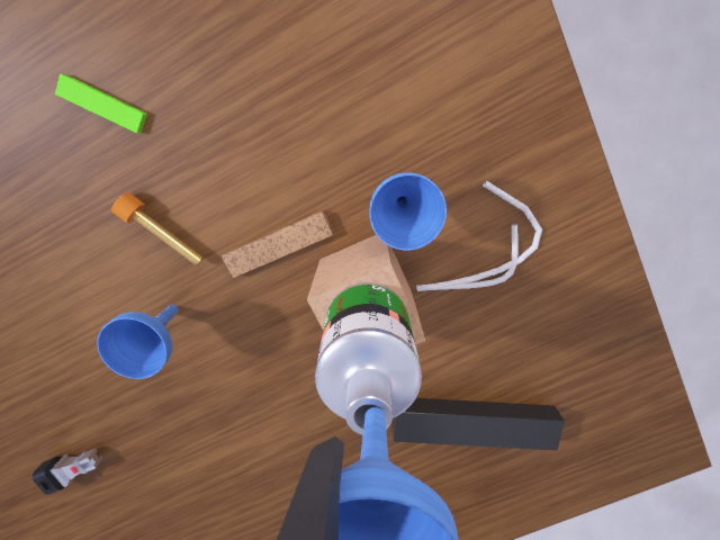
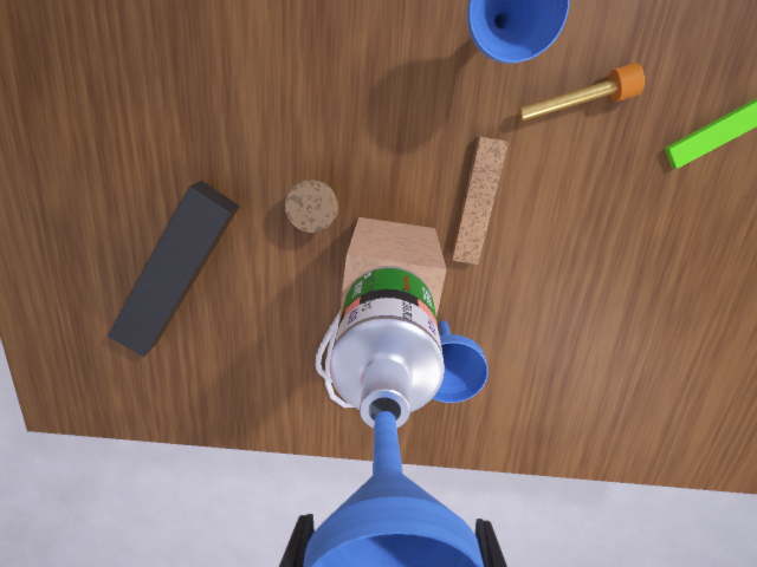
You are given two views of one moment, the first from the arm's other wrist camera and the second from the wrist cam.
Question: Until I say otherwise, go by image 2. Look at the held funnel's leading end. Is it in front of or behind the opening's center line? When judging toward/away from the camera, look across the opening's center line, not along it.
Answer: behind
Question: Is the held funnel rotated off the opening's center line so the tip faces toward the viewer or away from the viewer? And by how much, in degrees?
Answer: 0°
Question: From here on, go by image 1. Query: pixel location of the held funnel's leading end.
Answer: (375, 416)
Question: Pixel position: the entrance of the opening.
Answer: (369, 417)
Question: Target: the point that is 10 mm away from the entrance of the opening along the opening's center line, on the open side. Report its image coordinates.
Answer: (369, 433)
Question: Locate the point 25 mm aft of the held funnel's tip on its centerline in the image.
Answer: (374, 457)
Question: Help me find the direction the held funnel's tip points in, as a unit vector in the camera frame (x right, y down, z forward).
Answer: [0.04, -0.27, 0.96]
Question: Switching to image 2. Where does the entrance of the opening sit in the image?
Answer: (384, 410)
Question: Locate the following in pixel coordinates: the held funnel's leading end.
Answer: (384, 420)
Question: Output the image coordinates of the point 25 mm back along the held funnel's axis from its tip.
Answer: (387, 468)
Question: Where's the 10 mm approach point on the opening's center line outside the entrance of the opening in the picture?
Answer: (383, 428)
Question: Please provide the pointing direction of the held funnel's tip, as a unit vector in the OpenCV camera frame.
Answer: [-0.02, -0.38, 0.92]
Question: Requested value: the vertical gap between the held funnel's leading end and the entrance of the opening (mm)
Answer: 2 mm
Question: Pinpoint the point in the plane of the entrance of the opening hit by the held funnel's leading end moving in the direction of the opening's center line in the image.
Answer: (384, 417)
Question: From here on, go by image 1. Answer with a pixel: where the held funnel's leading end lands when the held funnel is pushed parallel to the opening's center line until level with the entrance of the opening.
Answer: (375, 413)
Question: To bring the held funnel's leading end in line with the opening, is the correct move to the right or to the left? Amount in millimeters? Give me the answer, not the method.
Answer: left, 3 mm
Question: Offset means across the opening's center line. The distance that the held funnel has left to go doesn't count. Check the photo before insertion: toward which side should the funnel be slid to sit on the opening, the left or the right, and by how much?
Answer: The left, 3 mm
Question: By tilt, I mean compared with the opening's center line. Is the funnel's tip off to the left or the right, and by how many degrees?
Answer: The right, 2°
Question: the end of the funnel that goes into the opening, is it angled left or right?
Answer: right
